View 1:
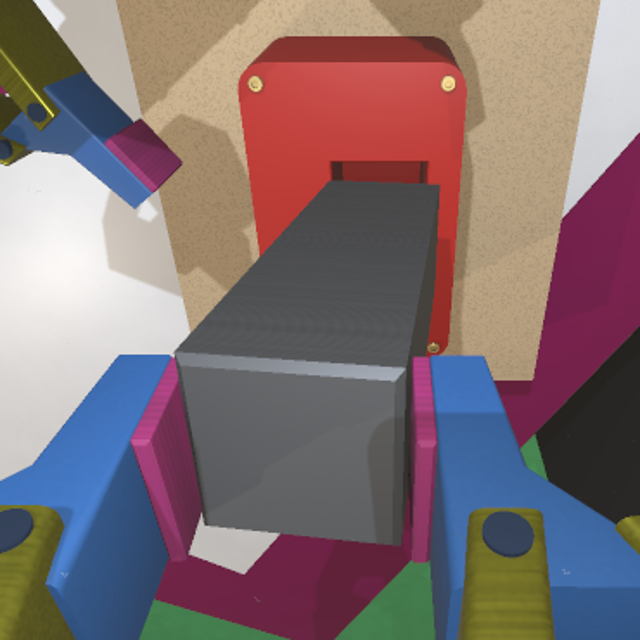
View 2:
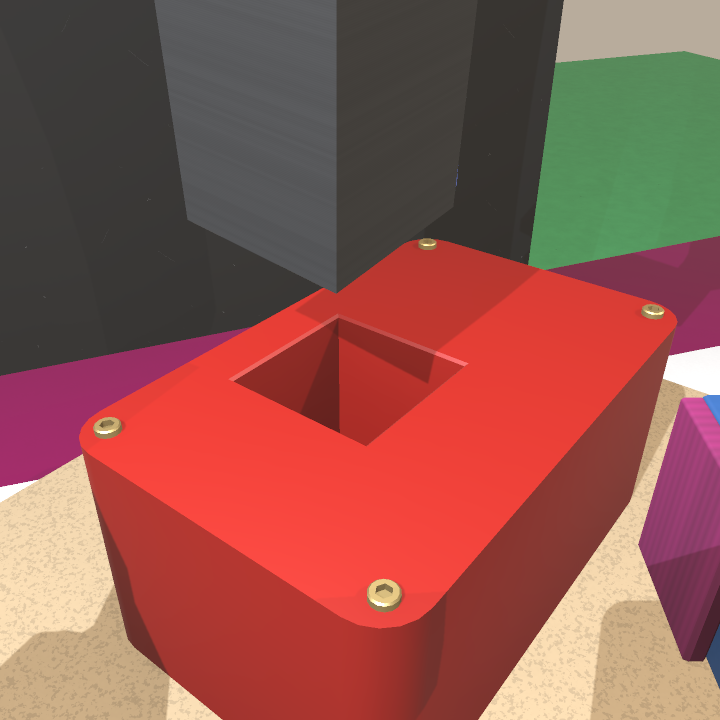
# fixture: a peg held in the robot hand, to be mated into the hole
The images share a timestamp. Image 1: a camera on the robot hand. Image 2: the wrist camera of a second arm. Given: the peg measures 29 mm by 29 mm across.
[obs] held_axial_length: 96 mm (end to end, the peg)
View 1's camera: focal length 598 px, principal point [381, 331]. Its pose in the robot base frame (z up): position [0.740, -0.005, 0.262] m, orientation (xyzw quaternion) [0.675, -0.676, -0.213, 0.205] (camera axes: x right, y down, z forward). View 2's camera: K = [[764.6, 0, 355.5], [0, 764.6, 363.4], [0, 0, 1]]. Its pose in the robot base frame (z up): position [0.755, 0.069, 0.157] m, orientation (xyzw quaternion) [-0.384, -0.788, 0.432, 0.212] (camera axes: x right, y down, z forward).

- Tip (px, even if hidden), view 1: [384, 234]
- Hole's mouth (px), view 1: [379, 208]
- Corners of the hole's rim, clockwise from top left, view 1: [331, 162], [428, 162], [424, 249], [335, 249]
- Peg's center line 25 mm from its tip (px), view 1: [371, 267]
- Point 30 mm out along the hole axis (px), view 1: [378, 250]
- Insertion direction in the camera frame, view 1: [0.01, -0.57, 0.82]
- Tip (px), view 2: [322, 220]
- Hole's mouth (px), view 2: [350, 371]
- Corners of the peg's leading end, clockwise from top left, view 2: [199, 226], [313, 161], [441, 214], [335, 293]
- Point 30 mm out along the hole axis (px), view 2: [350, 211]
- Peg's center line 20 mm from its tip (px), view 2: [321, 94]
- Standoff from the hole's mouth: 29.7 mm
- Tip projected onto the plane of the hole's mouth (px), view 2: [326, 379]
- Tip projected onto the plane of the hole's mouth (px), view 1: [385, 193]

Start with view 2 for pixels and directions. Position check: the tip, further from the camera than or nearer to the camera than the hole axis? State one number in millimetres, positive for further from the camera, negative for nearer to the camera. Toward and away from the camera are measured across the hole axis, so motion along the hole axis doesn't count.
-2.6

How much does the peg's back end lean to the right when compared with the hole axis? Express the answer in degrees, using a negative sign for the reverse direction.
+1

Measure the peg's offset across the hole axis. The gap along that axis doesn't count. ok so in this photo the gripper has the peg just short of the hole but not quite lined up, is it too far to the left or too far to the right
too far to the left

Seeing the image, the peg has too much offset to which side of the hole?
The left

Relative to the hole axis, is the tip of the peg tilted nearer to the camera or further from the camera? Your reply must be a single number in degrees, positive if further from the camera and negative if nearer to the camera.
+10

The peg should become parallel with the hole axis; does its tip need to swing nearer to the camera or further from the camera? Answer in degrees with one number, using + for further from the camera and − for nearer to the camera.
-10

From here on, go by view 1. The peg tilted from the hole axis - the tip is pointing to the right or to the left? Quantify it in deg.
7° right

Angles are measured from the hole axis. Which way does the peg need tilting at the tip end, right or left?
Left
